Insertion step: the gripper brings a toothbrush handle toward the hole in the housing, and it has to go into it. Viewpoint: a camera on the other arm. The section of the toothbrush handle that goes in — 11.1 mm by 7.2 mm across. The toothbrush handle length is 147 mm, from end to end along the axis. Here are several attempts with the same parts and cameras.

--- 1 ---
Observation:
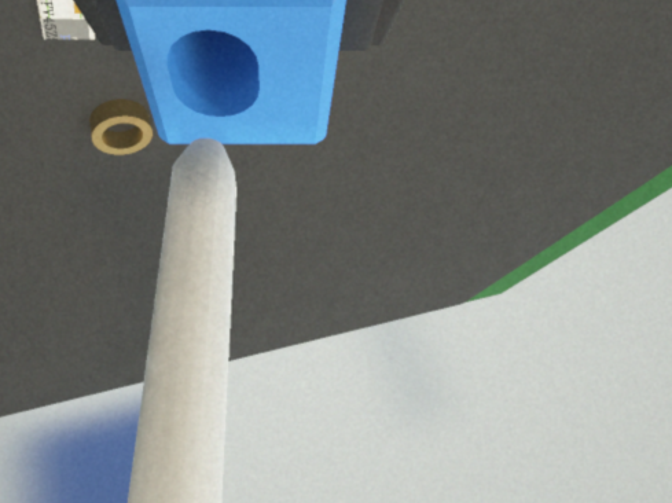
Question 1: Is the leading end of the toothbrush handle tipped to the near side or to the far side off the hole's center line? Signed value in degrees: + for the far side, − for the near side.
0
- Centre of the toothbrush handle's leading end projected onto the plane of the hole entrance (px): (214, 77)

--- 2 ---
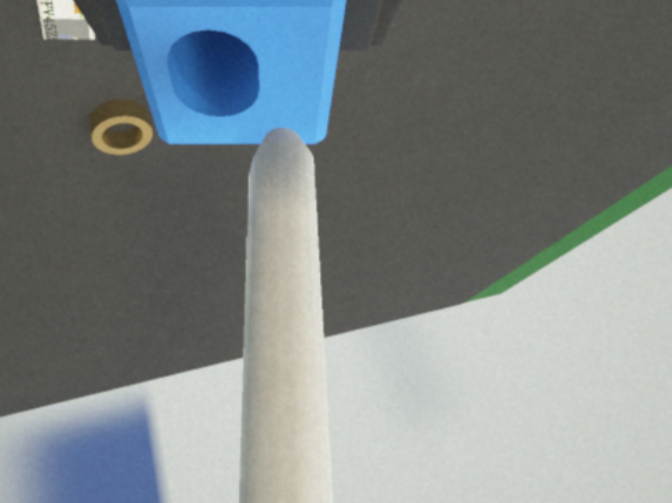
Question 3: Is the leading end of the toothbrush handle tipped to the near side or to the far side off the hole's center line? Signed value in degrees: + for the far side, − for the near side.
0
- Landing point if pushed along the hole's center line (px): (279, 77)

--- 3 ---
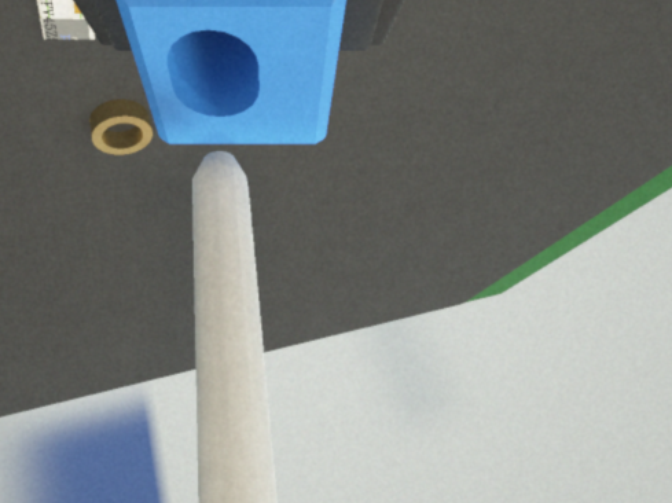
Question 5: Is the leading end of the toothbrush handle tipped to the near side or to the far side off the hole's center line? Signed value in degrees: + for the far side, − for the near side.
+1
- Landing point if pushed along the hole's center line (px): (224, 109)

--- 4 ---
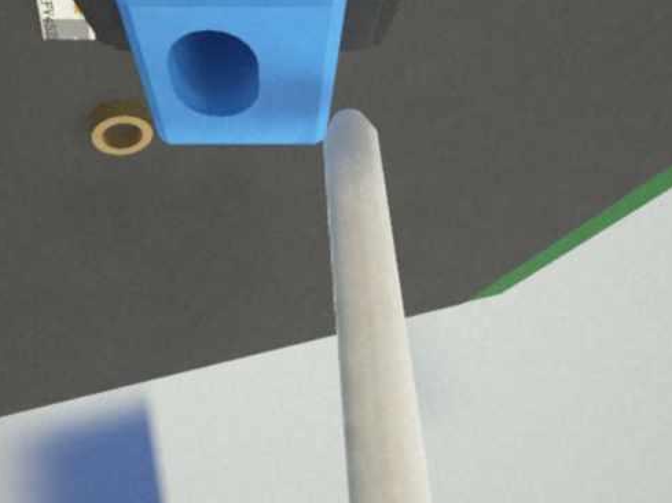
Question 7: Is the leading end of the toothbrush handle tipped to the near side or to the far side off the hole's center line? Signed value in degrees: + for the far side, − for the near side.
0
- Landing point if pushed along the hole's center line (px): (344, 100)
